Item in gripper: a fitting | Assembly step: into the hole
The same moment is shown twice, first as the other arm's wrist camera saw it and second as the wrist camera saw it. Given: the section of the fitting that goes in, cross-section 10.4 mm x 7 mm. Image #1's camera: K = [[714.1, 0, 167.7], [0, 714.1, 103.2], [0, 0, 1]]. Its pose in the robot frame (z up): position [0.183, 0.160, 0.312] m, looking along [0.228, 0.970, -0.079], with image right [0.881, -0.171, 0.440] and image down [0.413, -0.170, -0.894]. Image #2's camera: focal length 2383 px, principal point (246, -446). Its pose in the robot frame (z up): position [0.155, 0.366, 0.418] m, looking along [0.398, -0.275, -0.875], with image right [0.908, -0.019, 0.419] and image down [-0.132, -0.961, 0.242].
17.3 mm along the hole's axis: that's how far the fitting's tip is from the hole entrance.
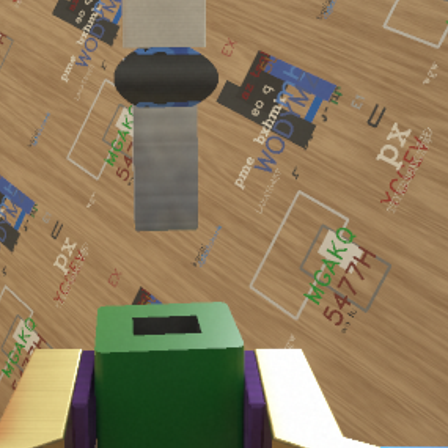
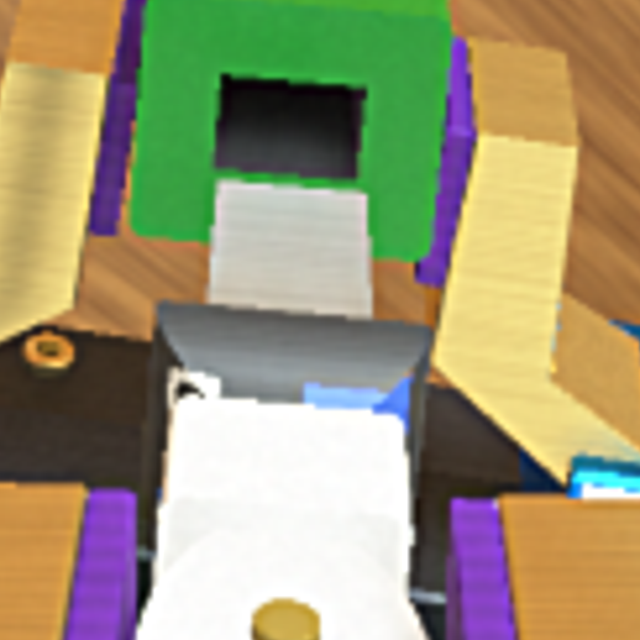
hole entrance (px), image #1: (166, 325)
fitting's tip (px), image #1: (165, 225)
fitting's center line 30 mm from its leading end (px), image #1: (163, 48)
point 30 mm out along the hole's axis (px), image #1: (164, 151)
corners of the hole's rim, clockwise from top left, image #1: (132, 317), (196, 315), (201, 332), (133, 335)
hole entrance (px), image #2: (289, 128)
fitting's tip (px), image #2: (287, 230)
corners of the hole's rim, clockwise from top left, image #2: (220, 73), (367, 86), (357, 182), (212, 169)
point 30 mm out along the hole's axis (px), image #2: (285, 320)
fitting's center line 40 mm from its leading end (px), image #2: (281, 568)
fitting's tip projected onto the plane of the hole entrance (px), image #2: (289, 128)
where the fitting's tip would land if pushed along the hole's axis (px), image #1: (166, 325)
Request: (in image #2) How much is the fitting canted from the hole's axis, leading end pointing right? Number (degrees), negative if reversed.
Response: 0
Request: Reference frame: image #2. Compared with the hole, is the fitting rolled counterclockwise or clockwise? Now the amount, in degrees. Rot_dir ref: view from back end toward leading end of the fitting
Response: 0 deg
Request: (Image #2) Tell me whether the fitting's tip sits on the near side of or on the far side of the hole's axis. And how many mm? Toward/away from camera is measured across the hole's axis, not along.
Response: 0.0 mm
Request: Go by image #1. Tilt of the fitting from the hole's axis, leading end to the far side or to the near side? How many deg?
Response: 0 deg
